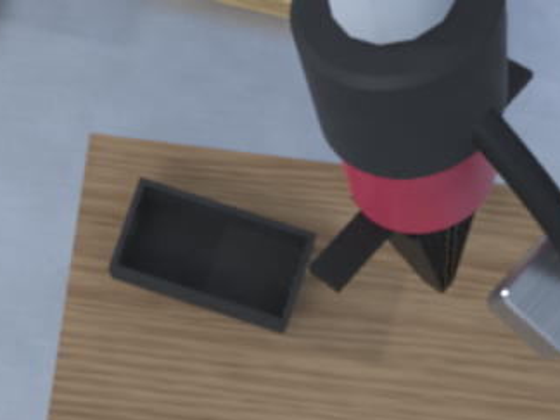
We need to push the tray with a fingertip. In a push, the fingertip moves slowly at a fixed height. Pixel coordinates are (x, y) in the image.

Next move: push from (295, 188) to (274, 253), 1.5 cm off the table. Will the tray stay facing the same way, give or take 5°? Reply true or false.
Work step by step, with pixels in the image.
In the image, it goes mostly down.
The center of mass is at (212, 257).
The push's line passes right of the center of mass.
Pushing down, right of the center of mass, turns it clockwise.
Answer: false
